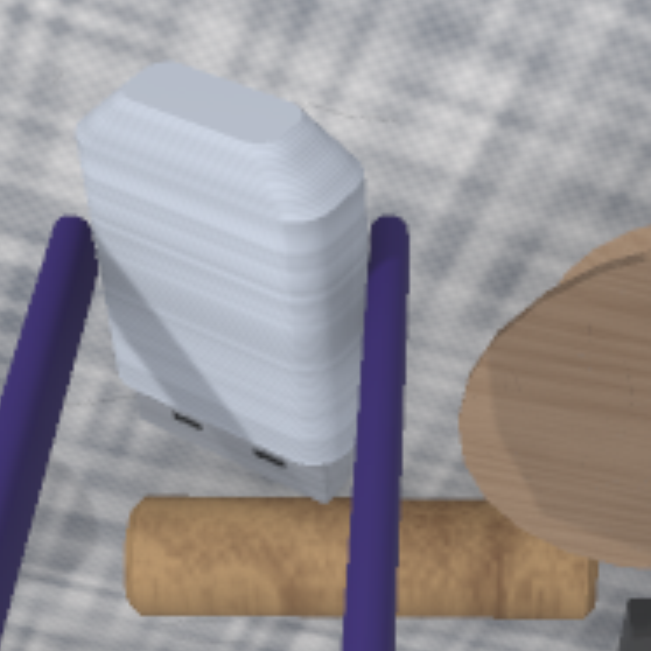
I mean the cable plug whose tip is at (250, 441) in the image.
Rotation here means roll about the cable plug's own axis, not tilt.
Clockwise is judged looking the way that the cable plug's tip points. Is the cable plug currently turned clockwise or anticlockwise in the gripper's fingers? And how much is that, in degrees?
clockwise, 31°
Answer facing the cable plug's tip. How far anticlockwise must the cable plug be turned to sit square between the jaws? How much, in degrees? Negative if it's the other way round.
-31
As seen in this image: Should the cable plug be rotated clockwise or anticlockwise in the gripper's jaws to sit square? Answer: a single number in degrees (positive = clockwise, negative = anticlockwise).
-31
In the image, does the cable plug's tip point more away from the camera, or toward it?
away
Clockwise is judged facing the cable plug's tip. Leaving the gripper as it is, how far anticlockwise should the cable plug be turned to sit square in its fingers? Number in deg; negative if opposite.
-31
